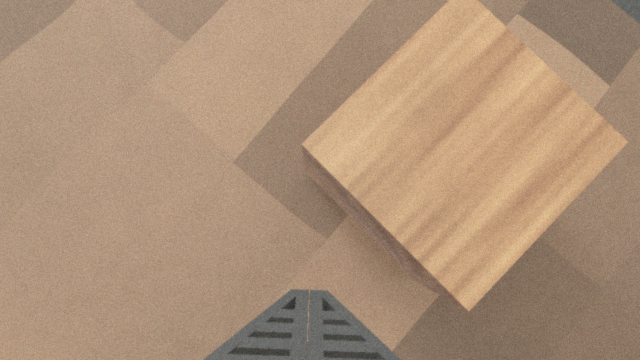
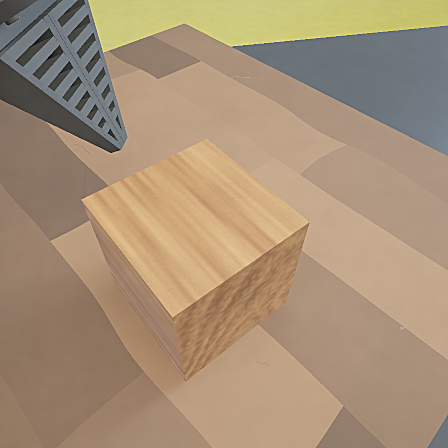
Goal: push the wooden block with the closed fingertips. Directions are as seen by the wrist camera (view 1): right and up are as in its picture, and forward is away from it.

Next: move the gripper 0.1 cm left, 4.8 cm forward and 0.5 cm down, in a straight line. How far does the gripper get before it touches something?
All the way

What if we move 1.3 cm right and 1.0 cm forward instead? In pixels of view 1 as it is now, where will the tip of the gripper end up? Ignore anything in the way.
[352, 289]
